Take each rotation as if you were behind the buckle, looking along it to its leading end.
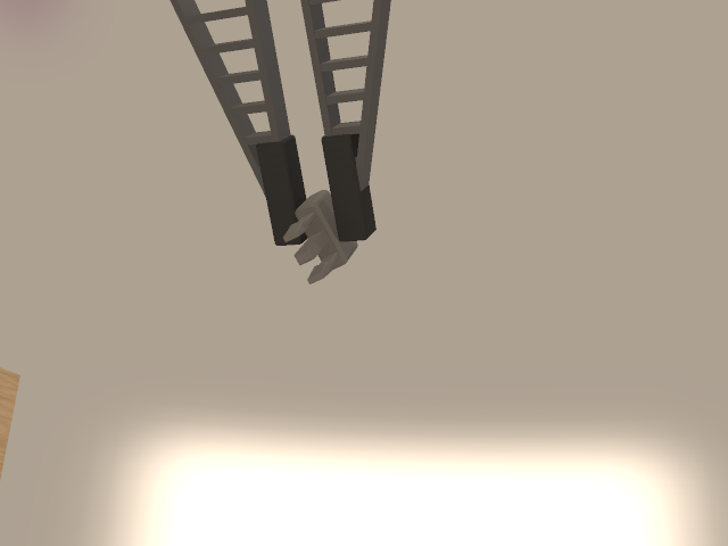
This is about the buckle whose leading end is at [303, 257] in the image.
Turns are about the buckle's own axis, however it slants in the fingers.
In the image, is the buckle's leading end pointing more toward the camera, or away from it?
Toward

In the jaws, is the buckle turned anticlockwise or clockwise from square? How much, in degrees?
Clockwise, 19.3°
